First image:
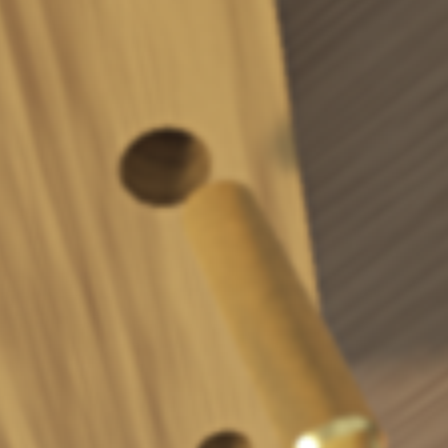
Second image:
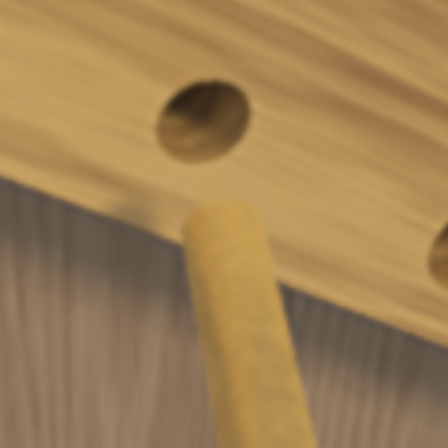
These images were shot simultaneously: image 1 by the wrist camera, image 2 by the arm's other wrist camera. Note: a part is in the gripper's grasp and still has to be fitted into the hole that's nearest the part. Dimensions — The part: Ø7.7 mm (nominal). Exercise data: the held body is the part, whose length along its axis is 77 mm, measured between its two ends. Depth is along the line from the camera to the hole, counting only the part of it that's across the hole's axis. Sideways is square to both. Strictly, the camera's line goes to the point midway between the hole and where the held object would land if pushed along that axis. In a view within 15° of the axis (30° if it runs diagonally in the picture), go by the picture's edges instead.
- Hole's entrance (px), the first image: x=165, y=168
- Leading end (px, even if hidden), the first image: x=217, y=209
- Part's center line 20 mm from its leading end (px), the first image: x=282, y=341
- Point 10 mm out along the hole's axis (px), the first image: x=175, y=220
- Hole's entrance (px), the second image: x=203, y=122
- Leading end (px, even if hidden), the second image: x=220, y=224
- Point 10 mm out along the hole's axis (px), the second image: x=232, y=178
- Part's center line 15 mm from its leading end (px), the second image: x=244, y=337
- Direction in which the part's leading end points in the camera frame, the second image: [-0.02, -0.73, 0.69]
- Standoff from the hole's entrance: 11.3 mm
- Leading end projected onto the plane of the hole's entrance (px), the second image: x=189, y=159
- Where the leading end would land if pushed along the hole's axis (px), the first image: x=203, y=150
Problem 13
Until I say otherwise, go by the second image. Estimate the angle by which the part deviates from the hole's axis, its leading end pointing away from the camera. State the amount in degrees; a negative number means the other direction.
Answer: -1
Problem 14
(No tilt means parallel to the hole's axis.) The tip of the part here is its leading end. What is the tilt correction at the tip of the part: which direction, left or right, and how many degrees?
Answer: Left, 9°
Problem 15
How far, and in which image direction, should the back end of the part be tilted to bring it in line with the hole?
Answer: 9° to the right
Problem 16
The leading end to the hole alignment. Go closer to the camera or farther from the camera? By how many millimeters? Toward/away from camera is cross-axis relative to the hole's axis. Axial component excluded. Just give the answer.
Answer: 3.3 mm closer
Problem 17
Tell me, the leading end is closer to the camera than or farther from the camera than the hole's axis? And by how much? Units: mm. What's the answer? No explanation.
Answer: 3.3 mm farther
